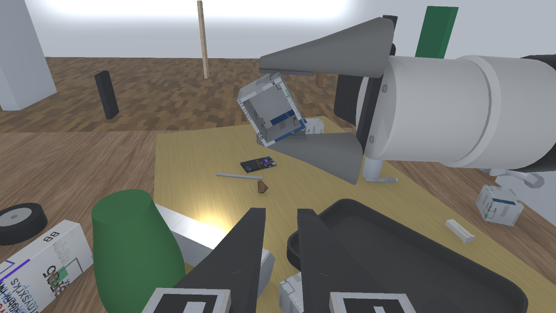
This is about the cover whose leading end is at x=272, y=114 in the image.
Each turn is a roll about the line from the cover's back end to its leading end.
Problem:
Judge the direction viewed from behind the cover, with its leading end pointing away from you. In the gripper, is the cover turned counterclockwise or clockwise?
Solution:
Clockwise
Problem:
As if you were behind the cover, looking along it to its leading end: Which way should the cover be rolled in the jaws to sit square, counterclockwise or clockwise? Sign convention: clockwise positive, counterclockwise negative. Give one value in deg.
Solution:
-31
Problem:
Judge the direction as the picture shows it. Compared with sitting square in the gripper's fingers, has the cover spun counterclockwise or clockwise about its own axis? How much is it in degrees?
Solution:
Counterclockwise, 31°
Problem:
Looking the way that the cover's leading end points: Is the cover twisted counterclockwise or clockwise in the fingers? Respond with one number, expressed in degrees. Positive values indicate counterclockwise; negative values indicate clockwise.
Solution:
-31
